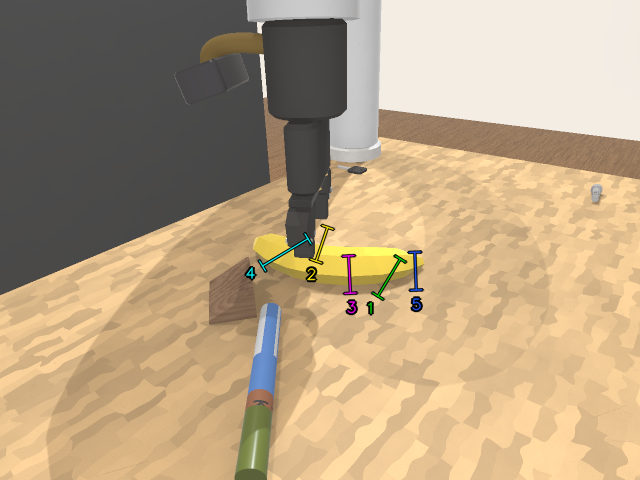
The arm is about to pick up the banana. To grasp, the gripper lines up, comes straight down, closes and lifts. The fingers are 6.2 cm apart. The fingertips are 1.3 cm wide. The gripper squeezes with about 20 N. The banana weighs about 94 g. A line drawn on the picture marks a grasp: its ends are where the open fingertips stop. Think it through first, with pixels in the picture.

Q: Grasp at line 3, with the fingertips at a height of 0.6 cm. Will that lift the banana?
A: Open fingertips: (350, 293) and (348, 255)
Way in: clear.
The fingers overlap it by 2.3 cm from their tips.
Width at the pads: 3.3 cm
Once gripped, the pads press on it head-on.
Weight: about 94 g
Center of mass: (325, 259), 2.5 cm horizontally from the middle of where it's gripped
The pads can hold that.
Answer: Yes
